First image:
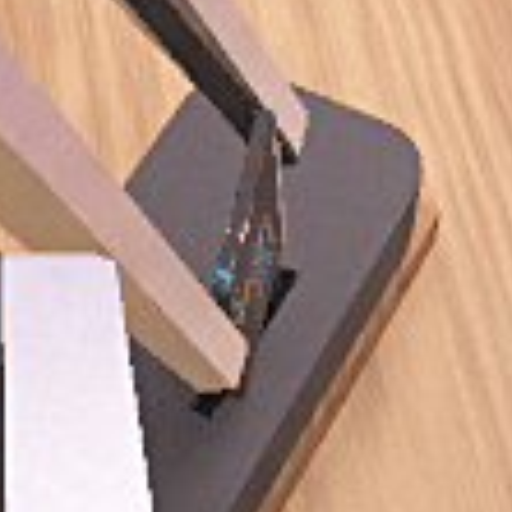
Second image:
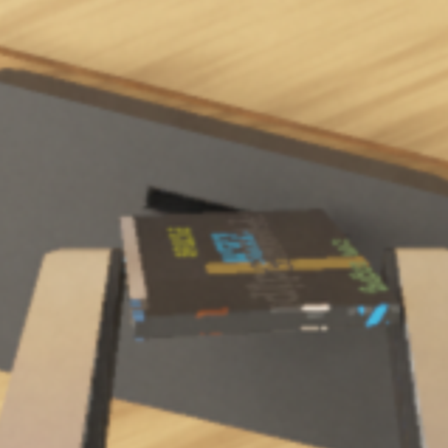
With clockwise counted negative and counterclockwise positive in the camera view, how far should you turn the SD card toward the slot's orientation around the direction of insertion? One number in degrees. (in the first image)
-14°
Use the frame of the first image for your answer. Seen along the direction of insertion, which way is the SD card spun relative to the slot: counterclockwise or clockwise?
It's spun counterclockwise.
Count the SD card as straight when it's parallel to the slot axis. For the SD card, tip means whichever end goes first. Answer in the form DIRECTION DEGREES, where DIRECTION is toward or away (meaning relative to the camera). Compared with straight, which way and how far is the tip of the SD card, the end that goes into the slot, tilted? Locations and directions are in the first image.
away 9
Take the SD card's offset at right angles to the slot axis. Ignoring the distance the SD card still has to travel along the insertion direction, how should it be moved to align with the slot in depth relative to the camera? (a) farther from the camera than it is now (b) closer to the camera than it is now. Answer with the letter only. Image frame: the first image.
b
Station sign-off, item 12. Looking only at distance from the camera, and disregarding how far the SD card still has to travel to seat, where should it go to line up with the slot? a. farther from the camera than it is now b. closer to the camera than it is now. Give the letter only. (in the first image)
b
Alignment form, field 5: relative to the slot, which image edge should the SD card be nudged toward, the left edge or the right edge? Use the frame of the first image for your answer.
Left edge
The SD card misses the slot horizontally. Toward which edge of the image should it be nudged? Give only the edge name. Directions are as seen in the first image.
left
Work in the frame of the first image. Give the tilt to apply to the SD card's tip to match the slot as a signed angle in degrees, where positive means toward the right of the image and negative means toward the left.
-4°
